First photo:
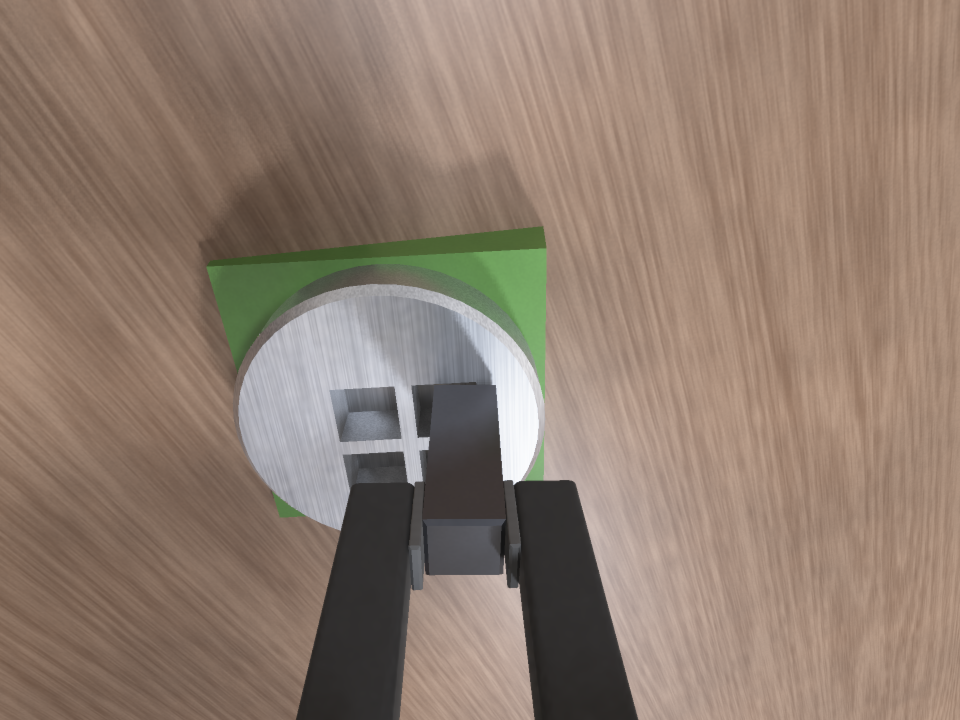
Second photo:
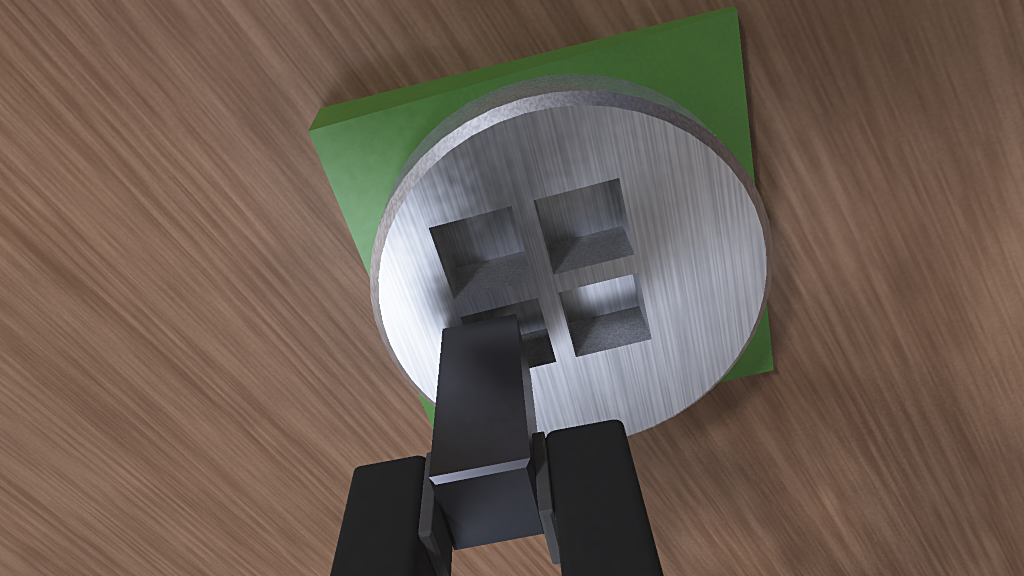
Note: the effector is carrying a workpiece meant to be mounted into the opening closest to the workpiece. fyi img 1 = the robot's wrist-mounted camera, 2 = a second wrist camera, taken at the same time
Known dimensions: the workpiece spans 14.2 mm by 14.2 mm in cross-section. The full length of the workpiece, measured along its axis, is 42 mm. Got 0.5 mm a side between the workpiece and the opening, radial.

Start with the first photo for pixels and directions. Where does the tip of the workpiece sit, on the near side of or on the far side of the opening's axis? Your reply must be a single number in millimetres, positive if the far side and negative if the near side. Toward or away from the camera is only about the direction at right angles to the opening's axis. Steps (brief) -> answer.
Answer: The first photo: tip at [465, 407], opening at [446, 410]
The second photo: tip at [487, 350], opening at [509, 339]
Let g be the gap along the axis, d the offset away from the first photo's camera, and s the offset to the right in the first photo
s ≈ 4.6 mm
In the first photo it looks -0.8 mm out along the axis: 0.56 g + 0.83 d - 0.02 s = -0.8
In the second photo it looks 1.8 mm out along the axis: 0.55 g - 0.83 d + 0.12 s = 1.8
Solving: g = 0.5 mm, d = -1.2 mm
Answer: -1.2
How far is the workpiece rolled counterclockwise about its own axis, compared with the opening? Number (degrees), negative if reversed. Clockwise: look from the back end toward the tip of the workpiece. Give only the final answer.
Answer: -3
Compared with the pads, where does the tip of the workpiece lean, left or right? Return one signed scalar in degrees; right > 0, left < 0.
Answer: 1
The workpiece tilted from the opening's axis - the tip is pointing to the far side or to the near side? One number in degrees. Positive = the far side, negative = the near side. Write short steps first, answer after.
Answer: Tip at [465, 407]
30 mm back along its center line: [464, 499]
If it were straight, that would be at [467, 495]
The difference has a component of 4.4 px to the far side
At about 3.92 px/mm, that's 4.4 / 3.92 = 1.1 mm
Its back end leans asin(1.1 / 30) = 2° that way, so its tip points to the near side
Answer: -2
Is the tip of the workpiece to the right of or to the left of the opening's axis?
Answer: right
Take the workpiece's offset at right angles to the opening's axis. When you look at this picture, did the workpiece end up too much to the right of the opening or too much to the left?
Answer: right
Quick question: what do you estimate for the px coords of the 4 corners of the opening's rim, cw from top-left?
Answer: [411, 385], [476, 381], [479, 434], [417, 437]
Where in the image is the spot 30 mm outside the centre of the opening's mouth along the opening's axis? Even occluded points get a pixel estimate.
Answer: [443, 498]
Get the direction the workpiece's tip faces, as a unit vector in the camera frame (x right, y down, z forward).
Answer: [-0.02, -0.52, 0.85]
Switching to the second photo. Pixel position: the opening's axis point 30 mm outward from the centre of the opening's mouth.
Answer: [515, 445]
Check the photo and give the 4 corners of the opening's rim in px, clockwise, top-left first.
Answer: [460, 317], [538, 297], [556, 361], [482, 379]
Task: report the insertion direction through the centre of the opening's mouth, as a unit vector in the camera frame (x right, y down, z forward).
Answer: [-0.03, -0.49, 0.87]
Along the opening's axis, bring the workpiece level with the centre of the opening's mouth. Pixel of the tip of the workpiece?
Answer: [487, 349]
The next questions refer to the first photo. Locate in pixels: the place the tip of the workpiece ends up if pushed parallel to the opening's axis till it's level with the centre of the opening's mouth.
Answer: [465, 406]
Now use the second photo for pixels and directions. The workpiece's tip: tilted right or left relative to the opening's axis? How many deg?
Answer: 0°
